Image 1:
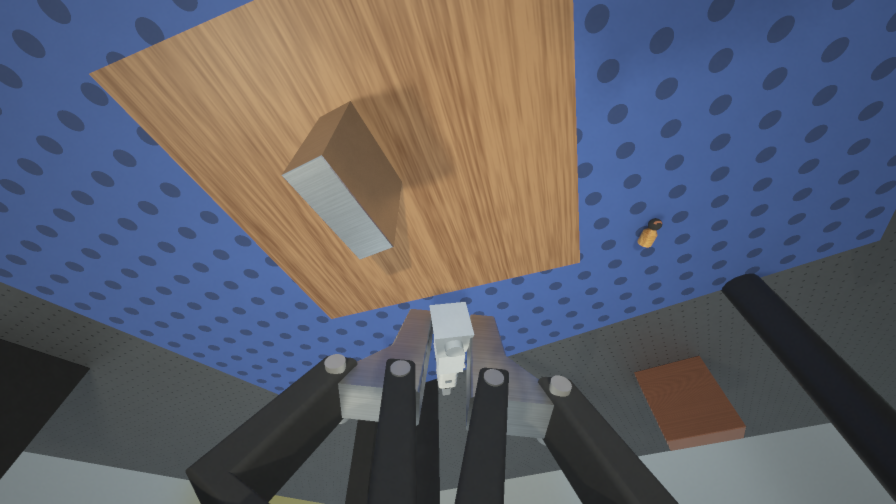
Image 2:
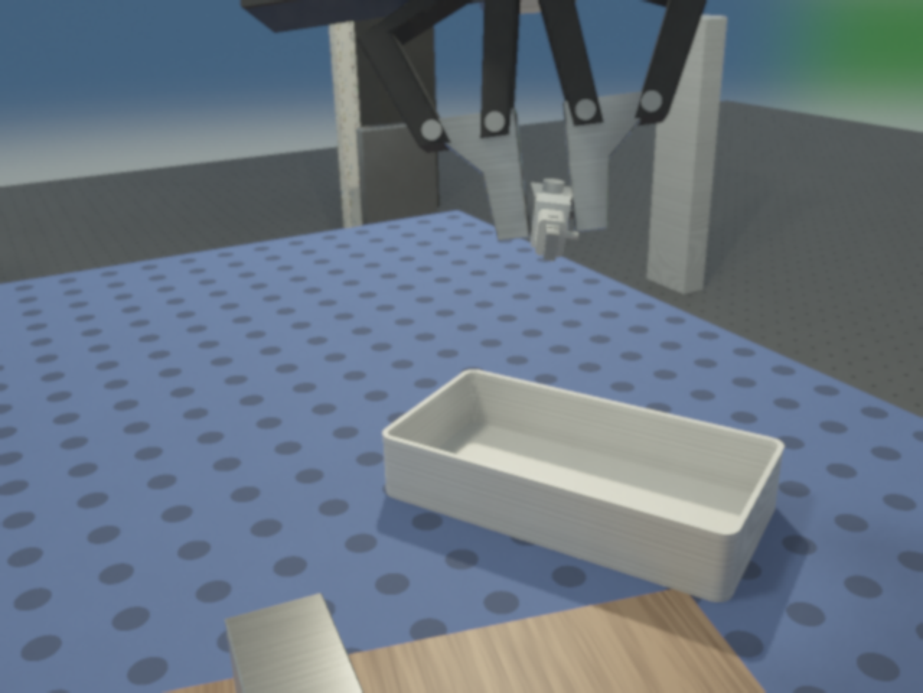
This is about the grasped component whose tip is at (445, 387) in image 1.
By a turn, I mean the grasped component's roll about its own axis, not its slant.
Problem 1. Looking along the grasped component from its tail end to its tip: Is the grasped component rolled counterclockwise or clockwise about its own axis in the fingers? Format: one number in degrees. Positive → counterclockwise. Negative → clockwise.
14
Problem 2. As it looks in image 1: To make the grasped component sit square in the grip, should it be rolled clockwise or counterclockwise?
clockwise
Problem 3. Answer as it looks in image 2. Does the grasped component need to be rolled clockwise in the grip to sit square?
no
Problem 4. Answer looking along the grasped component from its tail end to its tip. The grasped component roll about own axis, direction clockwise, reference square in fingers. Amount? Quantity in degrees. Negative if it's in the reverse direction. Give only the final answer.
-14
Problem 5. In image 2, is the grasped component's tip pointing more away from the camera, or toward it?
toward
